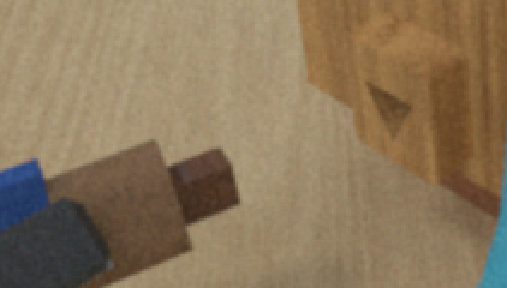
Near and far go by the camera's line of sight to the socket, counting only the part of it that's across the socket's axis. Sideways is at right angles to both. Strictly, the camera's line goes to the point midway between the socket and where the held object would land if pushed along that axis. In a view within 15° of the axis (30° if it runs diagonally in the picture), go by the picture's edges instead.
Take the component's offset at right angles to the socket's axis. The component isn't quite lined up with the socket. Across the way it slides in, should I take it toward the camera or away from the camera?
toward
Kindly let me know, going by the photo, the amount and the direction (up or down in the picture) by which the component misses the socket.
Up, 6 mm
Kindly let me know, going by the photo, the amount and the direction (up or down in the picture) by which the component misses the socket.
Up, 6 mm
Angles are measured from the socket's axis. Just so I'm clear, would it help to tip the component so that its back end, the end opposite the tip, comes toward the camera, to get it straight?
Yes
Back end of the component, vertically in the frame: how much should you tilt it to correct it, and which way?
10°, down
